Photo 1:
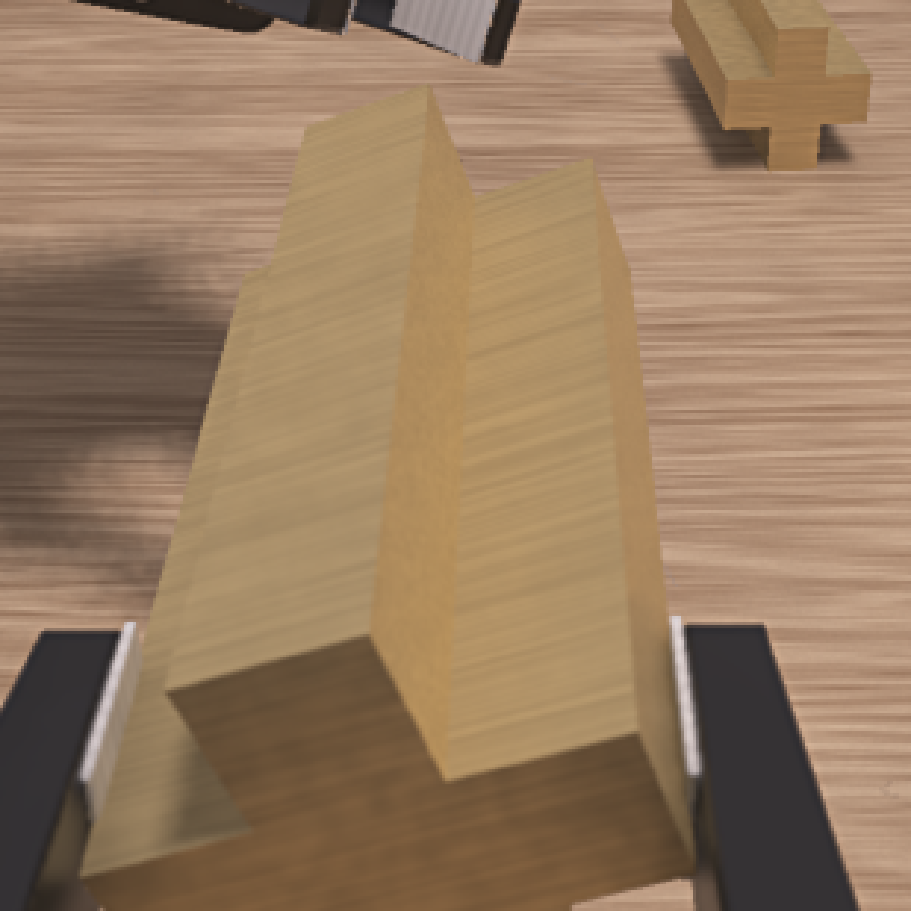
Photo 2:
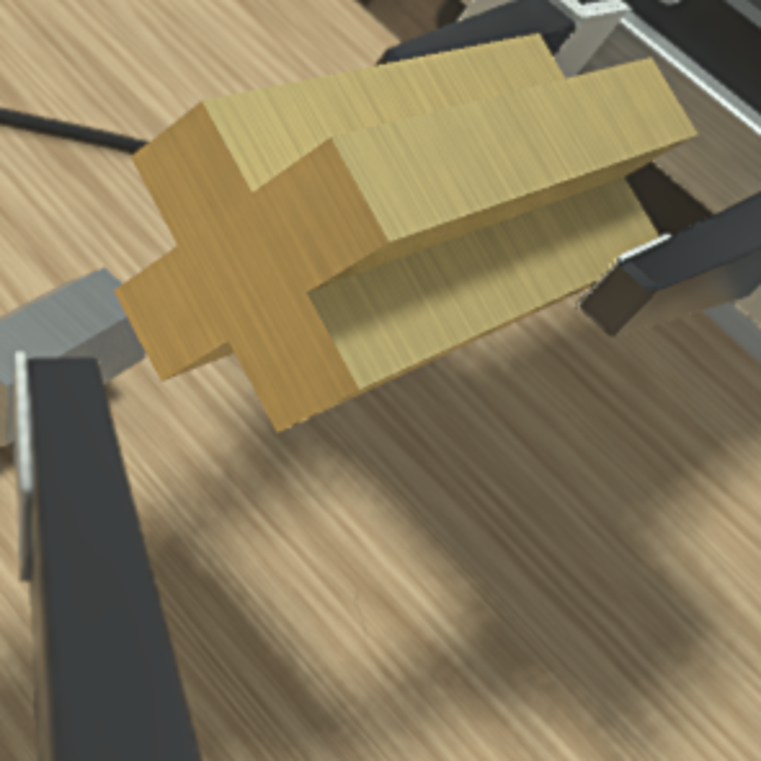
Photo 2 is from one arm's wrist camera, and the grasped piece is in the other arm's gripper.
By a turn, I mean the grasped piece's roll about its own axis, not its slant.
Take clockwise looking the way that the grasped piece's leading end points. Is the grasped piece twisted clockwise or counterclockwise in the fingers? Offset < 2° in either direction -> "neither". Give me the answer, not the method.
counterclockwise
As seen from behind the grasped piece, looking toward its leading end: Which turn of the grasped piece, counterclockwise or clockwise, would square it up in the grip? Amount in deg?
clockwise, 19°
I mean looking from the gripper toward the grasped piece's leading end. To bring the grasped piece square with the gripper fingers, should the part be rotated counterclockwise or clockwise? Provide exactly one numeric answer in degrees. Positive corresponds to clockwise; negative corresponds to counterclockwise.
19
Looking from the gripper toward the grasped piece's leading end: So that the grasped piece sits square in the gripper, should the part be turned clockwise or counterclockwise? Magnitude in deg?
clockwise, 19°
